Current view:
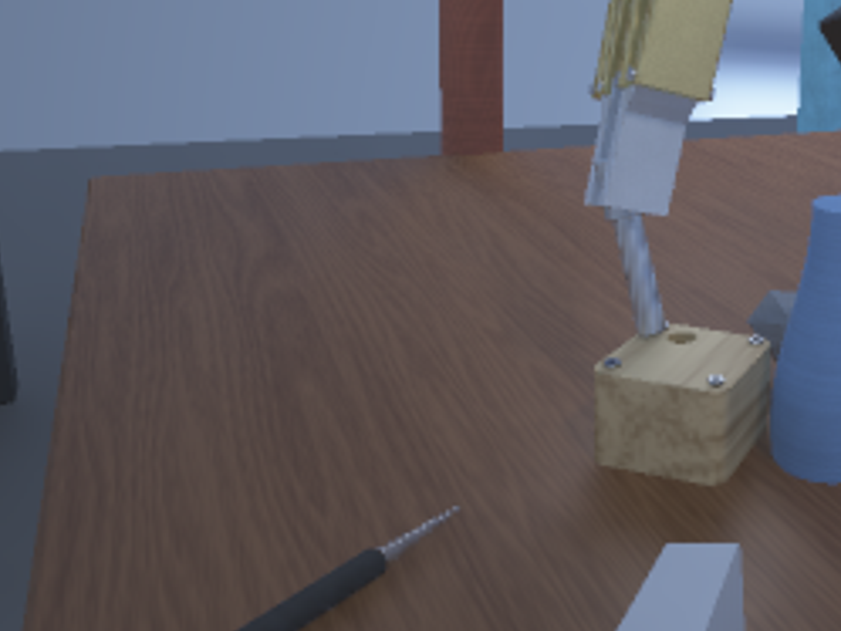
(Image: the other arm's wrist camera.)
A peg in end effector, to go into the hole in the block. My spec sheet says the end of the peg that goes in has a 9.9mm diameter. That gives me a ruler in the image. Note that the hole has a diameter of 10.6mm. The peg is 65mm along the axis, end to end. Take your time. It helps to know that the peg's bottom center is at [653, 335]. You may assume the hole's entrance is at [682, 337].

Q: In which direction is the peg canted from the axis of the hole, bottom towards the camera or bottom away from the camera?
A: Towards

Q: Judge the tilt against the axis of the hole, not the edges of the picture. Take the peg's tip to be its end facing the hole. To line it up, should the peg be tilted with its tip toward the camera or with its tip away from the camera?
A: Tilt it 10° with its tip away from the camera.

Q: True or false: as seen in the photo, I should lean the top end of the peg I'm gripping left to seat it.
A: False

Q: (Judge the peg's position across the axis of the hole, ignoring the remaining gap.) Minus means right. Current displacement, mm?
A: 10 mm

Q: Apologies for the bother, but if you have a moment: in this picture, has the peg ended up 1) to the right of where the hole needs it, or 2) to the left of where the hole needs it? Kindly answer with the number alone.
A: 2
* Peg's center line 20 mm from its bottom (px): [641, 281]
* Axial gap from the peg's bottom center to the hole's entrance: 1 mm
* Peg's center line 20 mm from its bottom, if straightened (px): [654, 282]
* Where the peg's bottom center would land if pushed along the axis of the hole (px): [653, 338]
